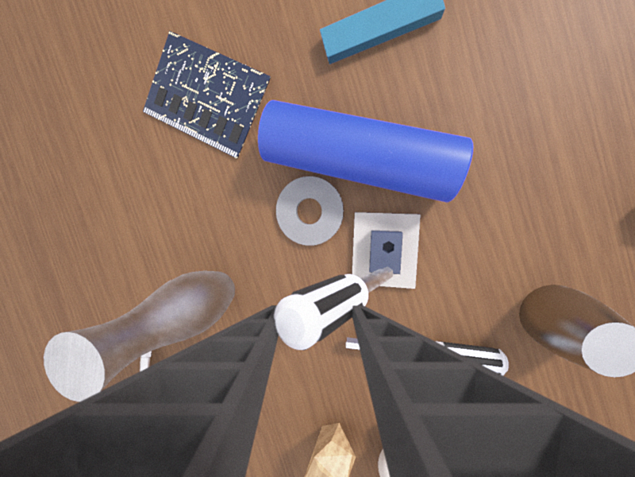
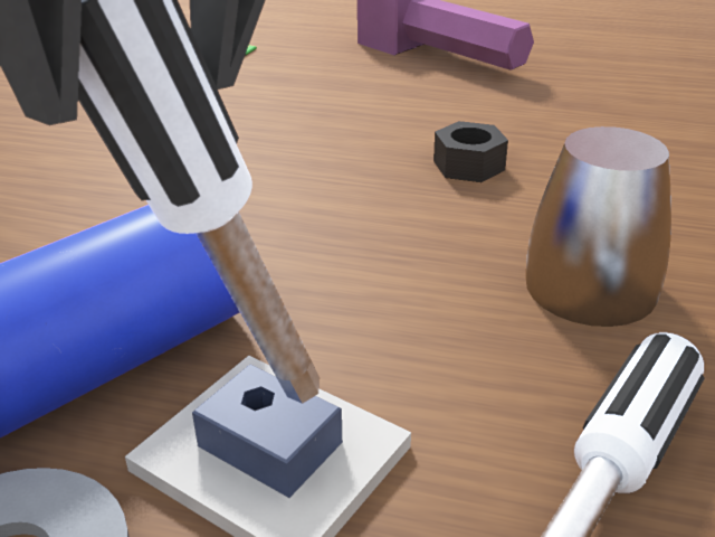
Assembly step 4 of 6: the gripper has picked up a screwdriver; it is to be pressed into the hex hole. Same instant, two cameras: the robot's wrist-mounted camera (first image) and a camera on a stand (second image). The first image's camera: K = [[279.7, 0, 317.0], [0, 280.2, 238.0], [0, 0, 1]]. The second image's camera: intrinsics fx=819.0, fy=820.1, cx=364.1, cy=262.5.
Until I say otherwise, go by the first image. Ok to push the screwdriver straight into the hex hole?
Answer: Not yet. Swing the screwdriver's back end 19.3° to the right and 2.9° toward the bottom of the picture, pivoting on its tip. Move the screwdriver 1 mm to the right and 15 mm toward the top of the picture. Then guide it straight in.
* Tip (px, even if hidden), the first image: (387, 272)
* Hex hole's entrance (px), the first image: (388, 247)
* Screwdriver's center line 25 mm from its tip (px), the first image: (375, 279)
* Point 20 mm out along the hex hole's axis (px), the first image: (390, 251)
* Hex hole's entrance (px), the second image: (257, 398)
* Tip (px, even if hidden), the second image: (304, 388)
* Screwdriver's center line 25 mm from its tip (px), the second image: (269, 322)
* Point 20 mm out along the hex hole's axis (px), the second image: (251, 332)
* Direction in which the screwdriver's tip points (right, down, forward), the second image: [0.22, 0.64, 0.73]
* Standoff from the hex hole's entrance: 11 mm
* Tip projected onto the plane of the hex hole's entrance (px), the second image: (306, 424)
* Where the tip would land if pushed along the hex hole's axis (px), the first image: (386, 269)
